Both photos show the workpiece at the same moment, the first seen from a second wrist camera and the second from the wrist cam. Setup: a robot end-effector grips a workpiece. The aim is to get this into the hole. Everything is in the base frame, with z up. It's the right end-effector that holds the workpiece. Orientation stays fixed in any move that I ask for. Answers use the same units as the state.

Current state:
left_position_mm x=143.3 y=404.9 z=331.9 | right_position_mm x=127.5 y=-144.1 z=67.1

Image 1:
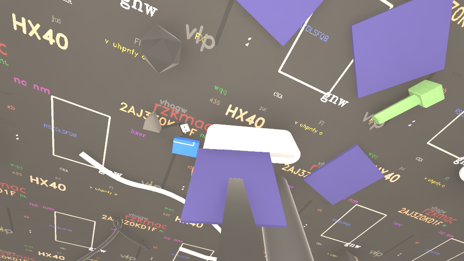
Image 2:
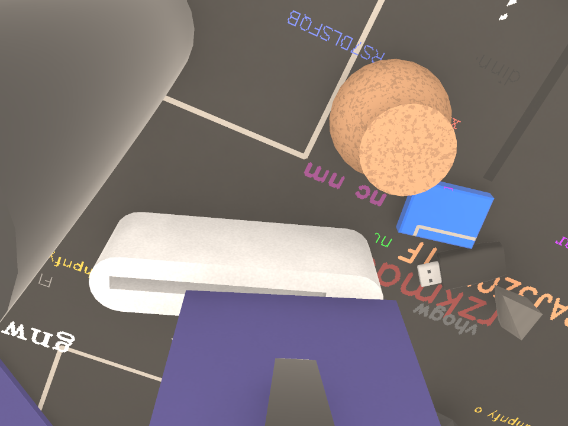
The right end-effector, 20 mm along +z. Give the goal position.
x=127.5 y=-144.1 z=87.1
